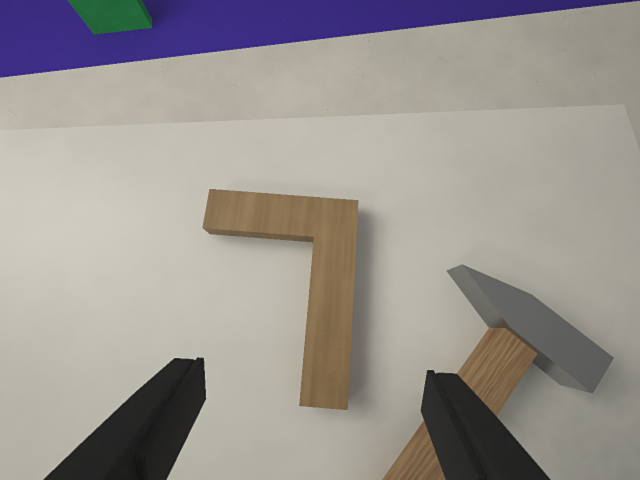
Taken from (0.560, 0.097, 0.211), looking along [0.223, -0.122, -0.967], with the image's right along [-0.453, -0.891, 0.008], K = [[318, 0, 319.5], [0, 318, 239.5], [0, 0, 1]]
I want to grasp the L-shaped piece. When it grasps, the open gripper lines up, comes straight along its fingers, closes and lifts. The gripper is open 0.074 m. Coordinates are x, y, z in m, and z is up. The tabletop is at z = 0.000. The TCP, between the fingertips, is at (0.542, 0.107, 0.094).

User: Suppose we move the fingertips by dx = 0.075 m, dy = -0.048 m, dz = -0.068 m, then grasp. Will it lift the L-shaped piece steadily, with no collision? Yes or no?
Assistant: No
